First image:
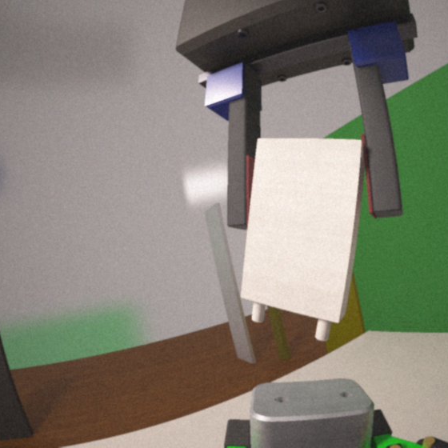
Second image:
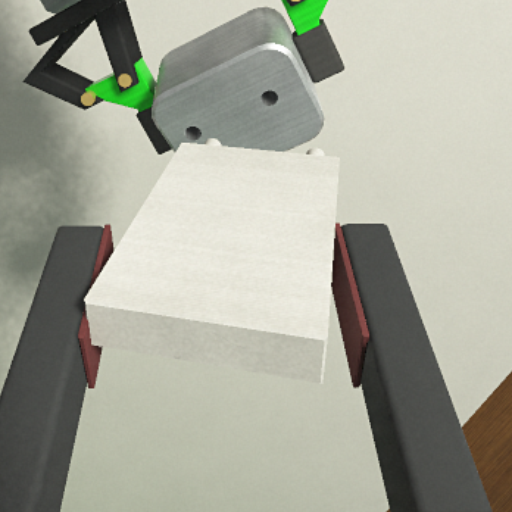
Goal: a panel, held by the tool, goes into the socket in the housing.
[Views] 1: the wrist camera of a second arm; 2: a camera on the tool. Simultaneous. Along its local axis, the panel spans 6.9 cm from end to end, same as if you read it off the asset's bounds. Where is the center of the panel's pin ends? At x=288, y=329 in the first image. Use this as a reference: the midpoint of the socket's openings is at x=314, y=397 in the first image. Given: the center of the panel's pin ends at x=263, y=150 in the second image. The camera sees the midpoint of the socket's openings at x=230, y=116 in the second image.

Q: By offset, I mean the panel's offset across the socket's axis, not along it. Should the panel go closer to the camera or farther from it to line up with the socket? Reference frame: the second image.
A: Farther

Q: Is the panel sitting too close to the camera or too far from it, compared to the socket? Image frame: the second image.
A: Too close

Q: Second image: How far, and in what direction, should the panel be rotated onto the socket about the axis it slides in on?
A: 28 degrees counterclockwise

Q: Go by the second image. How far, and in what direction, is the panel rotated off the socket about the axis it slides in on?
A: 28 degrees clockwise

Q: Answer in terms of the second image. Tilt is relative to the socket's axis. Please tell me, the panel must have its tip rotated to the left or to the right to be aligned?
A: To the left.

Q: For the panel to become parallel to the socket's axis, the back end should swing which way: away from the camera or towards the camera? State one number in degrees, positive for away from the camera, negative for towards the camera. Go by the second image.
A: 8

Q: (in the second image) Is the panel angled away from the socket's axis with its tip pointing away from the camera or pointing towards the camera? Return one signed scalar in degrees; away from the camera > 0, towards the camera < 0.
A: 8
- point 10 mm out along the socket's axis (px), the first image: x=314, y=375
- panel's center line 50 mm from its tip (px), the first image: x=305, y=193
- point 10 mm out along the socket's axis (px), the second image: x=231, y=133
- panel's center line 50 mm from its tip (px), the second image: x=224, y=269
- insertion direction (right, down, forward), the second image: [0.01, -0.53, 0.85]
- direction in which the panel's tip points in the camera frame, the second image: [0.22, -0.42, 0.88]
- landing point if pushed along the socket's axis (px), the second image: x=257, y=94
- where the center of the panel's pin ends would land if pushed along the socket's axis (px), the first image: x=288, y=402

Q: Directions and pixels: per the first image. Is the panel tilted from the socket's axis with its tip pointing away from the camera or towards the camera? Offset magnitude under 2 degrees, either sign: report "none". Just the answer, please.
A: away

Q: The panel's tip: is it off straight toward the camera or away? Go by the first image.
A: Away, by 11°.

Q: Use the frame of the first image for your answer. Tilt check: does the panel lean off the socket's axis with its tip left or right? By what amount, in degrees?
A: left, 9 degrees

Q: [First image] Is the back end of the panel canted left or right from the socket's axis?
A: right
